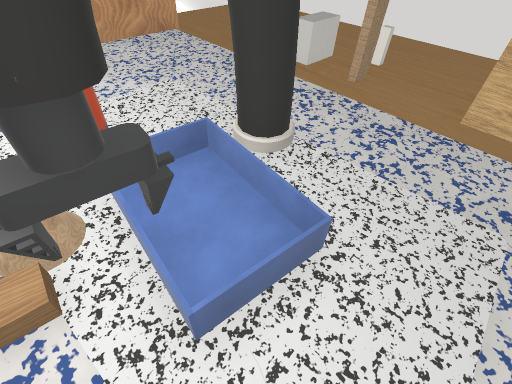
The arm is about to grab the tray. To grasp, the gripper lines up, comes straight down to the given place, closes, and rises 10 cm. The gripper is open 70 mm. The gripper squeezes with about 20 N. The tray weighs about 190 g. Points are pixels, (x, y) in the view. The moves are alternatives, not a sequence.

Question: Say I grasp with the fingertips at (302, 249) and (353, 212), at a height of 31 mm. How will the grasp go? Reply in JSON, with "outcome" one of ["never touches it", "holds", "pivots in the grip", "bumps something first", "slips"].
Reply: {"outcome": "bumps something first"}

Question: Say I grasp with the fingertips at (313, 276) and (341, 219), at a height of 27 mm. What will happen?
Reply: A finger catches its edge, and pushes it aside.

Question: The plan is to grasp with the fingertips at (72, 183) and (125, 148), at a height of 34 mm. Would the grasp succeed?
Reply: No.

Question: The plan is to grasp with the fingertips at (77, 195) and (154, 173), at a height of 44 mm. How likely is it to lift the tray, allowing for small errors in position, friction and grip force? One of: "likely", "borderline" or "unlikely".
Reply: borderline
